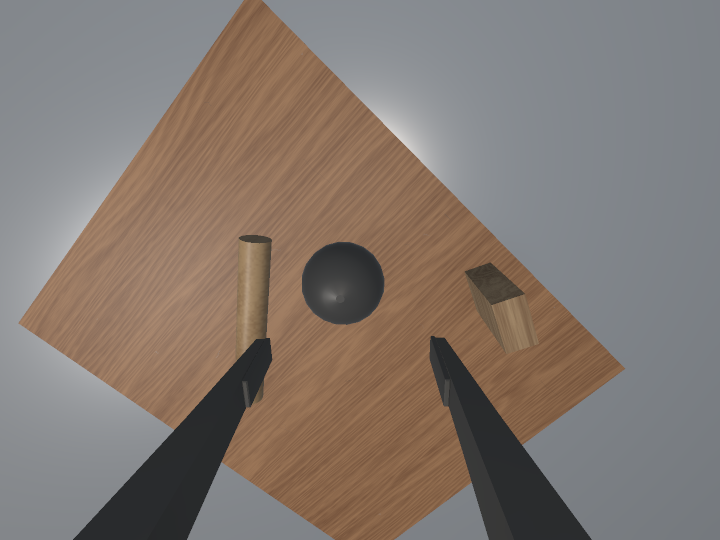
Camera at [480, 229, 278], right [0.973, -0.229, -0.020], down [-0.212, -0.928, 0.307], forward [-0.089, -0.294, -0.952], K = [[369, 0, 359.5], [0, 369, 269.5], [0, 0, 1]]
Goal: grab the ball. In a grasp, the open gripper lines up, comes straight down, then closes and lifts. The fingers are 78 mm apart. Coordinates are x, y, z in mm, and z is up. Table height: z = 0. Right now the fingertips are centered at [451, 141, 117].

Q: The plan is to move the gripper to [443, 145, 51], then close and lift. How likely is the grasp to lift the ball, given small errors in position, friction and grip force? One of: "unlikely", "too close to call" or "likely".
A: unlikely

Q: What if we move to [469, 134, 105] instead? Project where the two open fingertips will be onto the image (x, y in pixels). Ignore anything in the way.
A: [314, 342] and [463, 341]

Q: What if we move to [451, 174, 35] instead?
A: [286, 245] and [401, 243]

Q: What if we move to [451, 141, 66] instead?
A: [292, 307] and [417, 305]

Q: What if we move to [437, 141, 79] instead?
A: [265, 320] and [396, 319]

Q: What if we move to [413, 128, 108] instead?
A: [216, 373] and [361, 372]

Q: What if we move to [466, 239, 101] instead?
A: [247, 137] and [420, 133]

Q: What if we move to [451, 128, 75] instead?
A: [294, 332] and [422, 331]

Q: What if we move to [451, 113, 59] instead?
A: [305, 340] and [423, 339]
